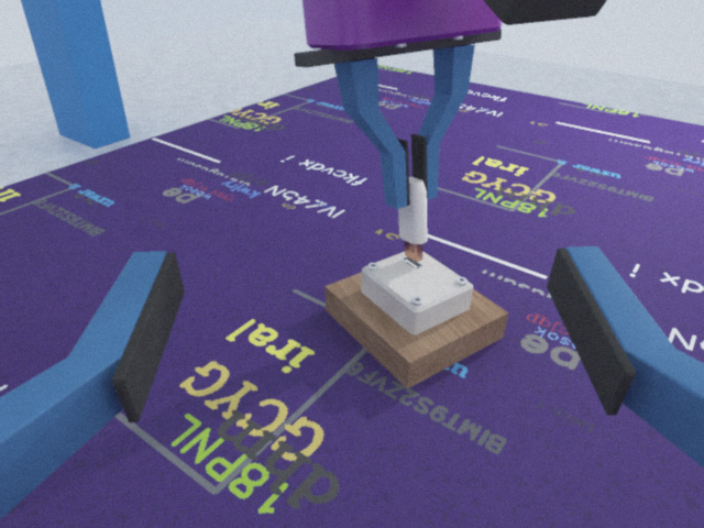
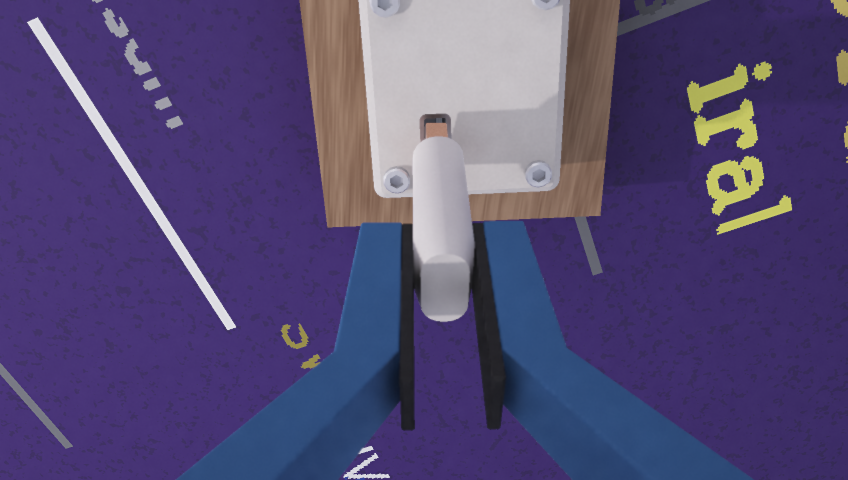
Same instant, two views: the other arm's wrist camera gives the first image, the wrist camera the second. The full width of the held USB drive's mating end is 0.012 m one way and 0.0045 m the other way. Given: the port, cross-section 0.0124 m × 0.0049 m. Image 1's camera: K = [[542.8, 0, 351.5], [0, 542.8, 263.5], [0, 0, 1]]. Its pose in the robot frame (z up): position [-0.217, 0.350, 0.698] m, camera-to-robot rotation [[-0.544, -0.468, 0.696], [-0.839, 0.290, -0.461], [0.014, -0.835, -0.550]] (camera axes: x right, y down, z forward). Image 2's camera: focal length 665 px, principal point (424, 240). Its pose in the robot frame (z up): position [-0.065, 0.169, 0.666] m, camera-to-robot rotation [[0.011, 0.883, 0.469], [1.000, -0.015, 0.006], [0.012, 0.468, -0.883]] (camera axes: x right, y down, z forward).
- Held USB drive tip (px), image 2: (435, 147)
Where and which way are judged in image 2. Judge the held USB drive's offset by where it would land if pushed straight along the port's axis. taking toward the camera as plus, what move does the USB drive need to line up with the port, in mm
-0.7 mm
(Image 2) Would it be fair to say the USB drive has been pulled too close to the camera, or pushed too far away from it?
pulled
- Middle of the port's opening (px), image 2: (436, 145)
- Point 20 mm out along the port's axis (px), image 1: (415, 232)
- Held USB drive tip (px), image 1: (413, 257)
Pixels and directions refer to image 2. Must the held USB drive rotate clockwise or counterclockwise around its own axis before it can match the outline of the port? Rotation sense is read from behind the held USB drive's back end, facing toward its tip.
Counterclockwise
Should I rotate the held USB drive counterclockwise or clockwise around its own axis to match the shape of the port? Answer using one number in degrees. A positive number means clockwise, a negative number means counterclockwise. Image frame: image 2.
-2
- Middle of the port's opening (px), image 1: (412, 262)
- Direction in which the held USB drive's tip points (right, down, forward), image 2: [-0.02, -0.61, 0.80]
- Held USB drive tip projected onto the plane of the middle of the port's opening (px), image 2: (435, 142)
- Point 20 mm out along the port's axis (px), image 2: (438, 179)
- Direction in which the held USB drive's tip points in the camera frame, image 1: [0.08, 0.90, 0.43]
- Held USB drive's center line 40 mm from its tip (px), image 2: (443, 262)
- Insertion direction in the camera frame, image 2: [-0.01, -0.47, 0.88]
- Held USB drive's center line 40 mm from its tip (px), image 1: (411, 192)
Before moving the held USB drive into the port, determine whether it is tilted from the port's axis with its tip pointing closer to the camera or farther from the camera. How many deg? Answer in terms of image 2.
Closer, 9 deg
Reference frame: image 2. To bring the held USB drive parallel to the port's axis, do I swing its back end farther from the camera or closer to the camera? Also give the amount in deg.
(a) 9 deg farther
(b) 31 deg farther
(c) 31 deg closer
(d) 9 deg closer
d
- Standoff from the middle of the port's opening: 3.4 mm
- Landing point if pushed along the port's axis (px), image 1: (413, 262)
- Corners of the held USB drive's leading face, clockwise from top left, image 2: (425, 122), (446, 122), (445, 170), (425, 170)
